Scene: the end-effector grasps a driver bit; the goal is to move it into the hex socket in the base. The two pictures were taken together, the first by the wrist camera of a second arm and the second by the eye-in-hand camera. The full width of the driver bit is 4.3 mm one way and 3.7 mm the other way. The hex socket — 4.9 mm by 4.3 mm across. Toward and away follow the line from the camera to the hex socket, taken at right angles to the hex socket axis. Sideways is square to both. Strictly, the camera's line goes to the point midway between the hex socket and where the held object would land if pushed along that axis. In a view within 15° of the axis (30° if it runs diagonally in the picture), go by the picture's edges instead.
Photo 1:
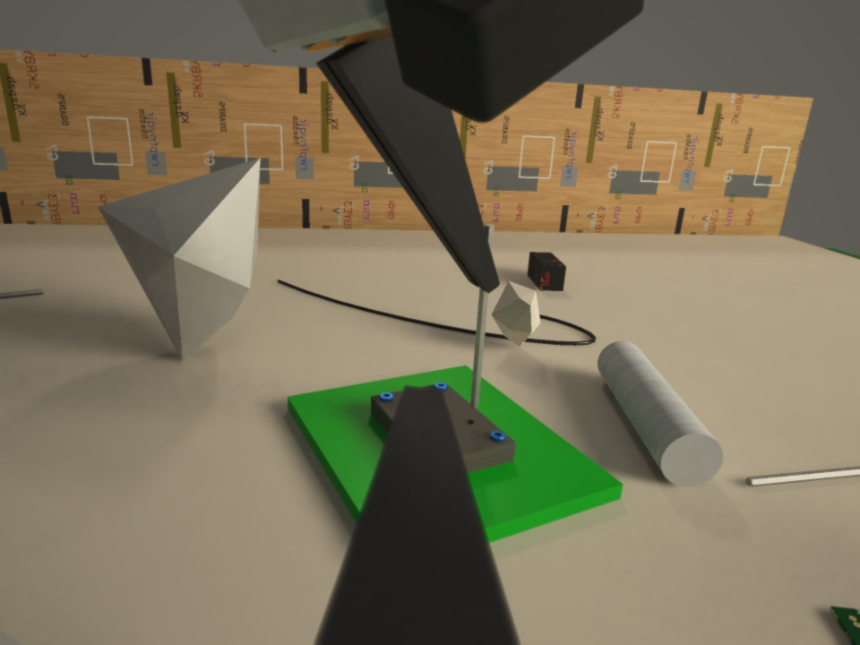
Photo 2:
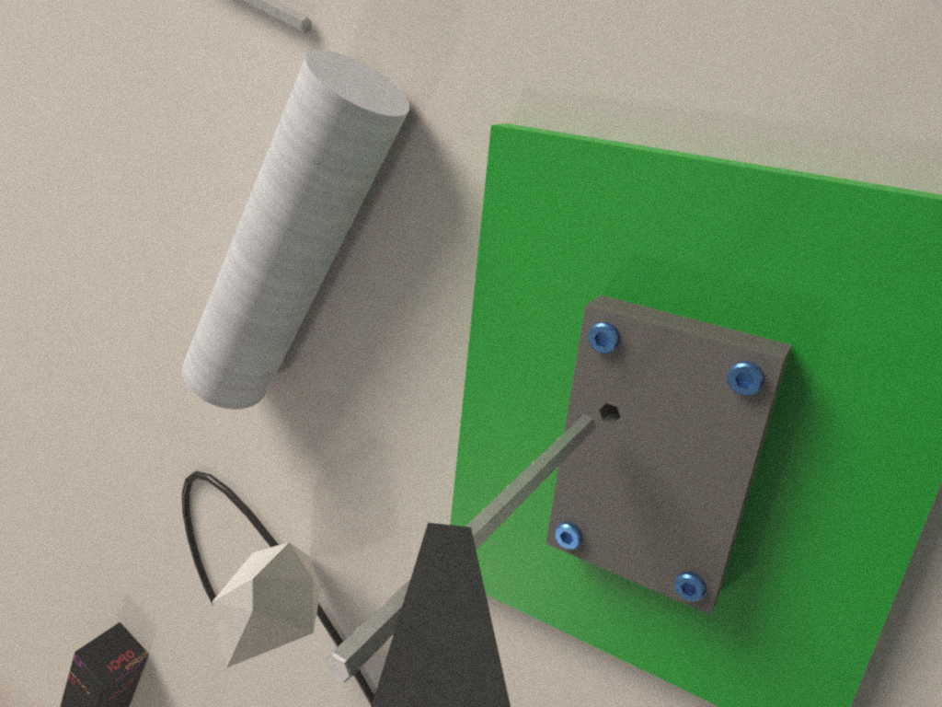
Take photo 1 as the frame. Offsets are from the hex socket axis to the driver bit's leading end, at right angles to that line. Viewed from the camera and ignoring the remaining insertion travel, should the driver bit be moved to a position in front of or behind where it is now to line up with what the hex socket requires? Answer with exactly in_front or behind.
in_front
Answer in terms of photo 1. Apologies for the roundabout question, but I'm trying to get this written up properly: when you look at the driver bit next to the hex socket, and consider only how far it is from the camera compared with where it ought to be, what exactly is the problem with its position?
It's too far from the camera
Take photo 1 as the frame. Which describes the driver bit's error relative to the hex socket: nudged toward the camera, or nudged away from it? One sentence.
It's nudged away from the camera.
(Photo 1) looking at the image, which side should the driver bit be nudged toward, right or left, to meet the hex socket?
left
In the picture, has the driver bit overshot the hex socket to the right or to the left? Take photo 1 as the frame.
It has overshot to the right.
